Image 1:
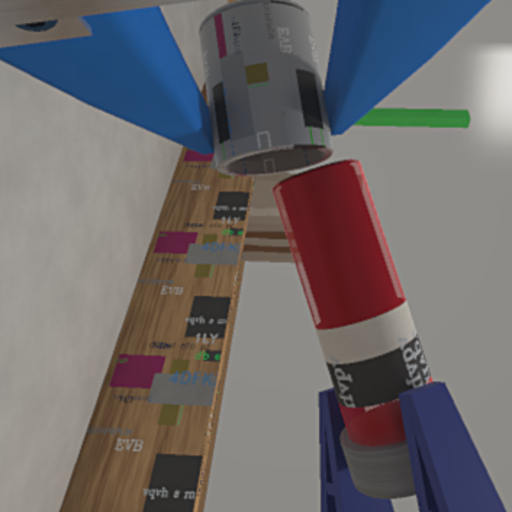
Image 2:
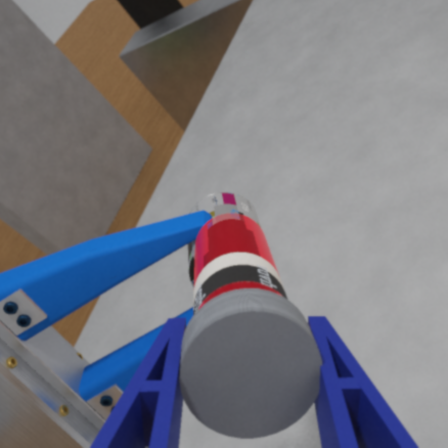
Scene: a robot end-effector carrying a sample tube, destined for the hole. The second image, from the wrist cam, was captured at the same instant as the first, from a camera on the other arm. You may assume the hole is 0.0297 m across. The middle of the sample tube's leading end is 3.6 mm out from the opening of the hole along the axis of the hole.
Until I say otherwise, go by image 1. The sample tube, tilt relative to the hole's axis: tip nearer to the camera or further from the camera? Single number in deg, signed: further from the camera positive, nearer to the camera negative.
-3.5
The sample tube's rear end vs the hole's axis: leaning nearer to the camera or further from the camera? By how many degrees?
Further, 3.5°
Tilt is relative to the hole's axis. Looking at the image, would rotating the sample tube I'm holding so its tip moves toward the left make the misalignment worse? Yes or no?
Yes
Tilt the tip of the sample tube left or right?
Right
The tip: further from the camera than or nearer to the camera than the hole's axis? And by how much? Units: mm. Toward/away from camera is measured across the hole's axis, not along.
Further, 7 mm
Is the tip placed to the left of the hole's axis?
No
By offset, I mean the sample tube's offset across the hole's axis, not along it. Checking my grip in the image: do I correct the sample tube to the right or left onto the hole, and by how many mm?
Left, 11 mm
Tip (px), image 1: (314, 173)
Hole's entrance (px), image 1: (275, 162)
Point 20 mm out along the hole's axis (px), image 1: (285, 228)
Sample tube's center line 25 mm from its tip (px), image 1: (339, 250)
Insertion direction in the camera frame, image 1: [-0.15, -0.98, 0.15]
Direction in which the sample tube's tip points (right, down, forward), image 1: [-0.30, -0.95, 0.09]
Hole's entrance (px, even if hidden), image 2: (230, 270)
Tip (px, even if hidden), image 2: (230, 246)
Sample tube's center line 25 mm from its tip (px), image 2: (234, 270)
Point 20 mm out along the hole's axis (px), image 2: (235, 298)
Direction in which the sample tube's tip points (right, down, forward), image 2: [-0.08, -0.24, 0.97]
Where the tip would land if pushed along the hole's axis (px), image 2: (230, 242)
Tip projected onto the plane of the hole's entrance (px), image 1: (313, 161)
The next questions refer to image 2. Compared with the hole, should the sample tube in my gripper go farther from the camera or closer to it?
It should go farther from the camera.
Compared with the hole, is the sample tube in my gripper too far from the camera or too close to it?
It's too close to the camera.
